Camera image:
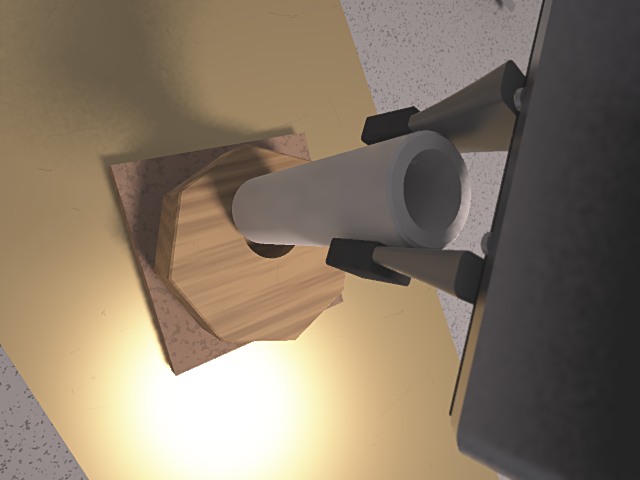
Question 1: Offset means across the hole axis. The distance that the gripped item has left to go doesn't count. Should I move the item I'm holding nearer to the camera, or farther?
I should move it farther.

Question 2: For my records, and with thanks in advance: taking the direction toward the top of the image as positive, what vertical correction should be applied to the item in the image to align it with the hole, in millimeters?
-8.4 mm

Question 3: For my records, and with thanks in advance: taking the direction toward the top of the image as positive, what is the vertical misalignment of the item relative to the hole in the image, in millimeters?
+8.4 mm
